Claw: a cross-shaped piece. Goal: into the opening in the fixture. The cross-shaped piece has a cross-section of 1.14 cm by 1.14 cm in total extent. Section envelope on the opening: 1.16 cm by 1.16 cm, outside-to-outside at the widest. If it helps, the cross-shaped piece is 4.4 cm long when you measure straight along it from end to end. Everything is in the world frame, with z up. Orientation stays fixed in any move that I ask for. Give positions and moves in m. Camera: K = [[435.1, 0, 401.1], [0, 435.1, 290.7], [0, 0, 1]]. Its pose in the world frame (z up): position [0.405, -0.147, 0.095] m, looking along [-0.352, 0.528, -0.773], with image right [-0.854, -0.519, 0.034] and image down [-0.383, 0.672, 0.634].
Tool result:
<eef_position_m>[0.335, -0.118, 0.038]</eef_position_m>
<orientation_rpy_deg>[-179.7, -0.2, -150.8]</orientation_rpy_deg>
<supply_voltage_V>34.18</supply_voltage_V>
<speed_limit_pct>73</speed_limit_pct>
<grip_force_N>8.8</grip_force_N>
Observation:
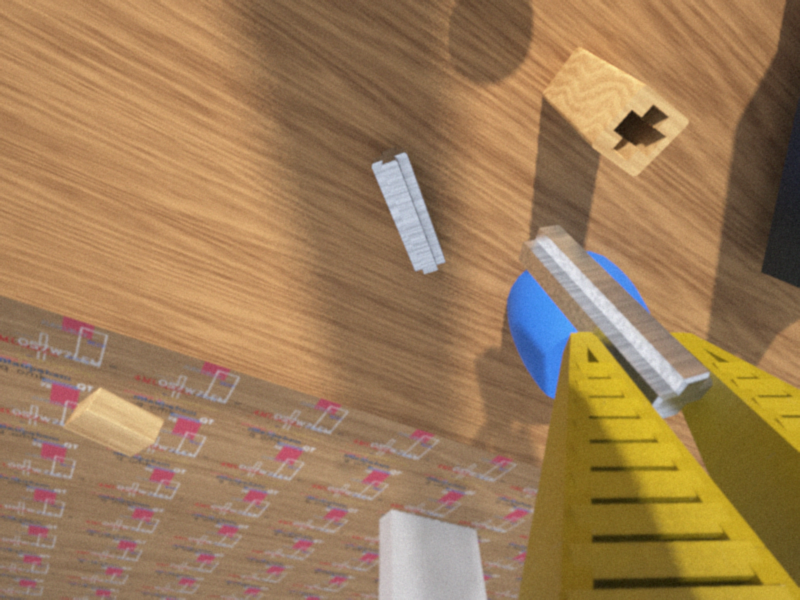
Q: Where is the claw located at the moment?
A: [0.335, -0.118, 0.038]
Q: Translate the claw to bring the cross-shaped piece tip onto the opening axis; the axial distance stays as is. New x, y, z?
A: [0.328, -0.147, 0.038]
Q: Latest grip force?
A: 8.8 N
